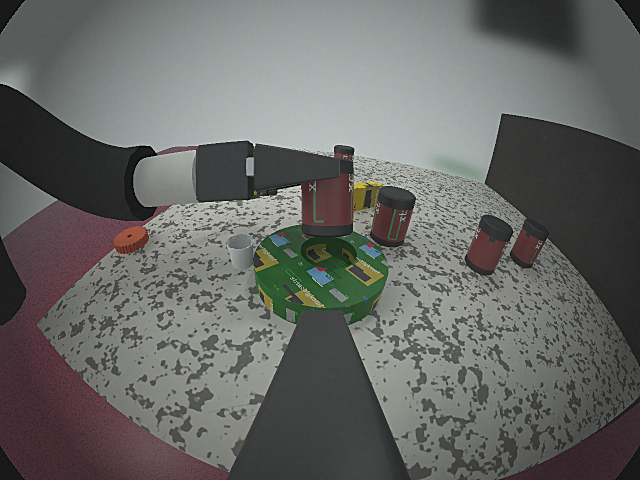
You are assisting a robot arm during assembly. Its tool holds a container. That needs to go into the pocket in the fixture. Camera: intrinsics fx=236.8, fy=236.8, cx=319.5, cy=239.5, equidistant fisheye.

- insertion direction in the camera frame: [-0.08, 0.84, 0.53]
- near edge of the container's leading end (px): (325, 237)
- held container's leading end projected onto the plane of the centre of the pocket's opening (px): (325, 249)
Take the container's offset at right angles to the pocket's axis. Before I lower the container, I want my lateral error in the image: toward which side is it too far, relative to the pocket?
The left.
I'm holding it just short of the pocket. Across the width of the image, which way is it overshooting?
To the left.
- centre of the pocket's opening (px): (328, 250)
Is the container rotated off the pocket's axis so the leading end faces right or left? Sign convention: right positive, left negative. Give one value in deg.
+6
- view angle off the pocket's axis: 55°
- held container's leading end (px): (327, 232)
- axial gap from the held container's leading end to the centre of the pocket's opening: 18.9 mm
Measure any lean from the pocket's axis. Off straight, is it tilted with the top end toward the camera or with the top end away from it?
Top away
